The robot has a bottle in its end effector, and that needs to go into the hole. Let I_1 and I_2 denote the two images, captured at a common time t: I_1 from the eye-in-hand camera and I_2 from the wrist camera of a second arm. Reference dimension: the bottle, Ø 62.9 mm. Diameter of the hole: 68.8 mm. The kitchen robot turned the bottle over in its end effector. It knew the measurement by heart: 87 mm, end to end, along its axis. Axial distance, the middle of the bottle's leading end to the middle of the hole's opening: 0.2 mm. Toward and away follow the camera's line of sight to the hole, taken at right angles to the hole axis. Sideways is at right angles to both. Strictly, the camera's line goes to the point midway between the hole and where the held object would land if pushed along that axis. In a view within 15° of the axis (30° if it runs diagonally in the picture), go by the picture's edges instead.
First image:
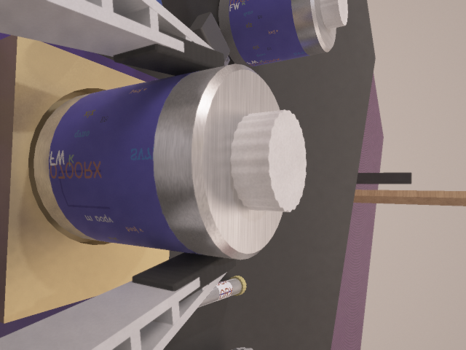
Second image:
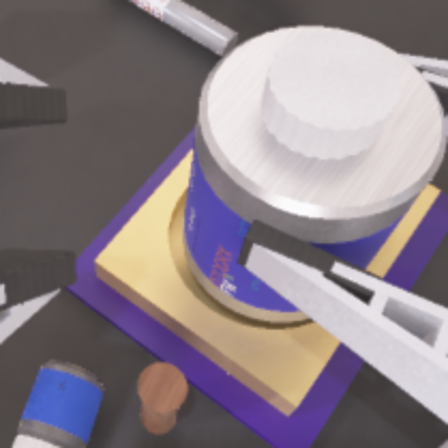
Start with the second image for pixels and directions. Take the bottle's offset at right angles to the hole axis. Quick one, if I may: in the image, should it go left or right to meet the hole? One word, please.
left

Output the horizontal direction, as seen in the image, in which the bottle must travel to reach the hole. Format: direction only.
left

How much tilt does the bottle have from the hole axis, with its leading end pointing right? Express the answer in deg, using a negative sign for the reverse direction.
0
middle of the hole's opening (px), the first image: [107, 166]
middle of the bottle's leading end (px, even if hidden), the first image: [103, 167]
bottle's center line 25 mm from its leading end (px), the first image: [144, 165]
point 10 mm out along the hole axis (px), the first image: [122, 166]
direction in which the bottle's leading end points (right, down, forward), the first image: [-0.86, 0.01, 0.51]
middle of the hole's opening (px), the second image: [263, 238]
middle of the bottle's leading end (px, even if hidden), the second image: [269, 240]
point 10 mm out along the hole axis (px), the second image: [268, 225]
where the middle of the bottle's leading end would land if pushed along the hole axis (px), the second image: [269, 241]
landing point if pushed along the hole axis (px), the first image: [103, 167]
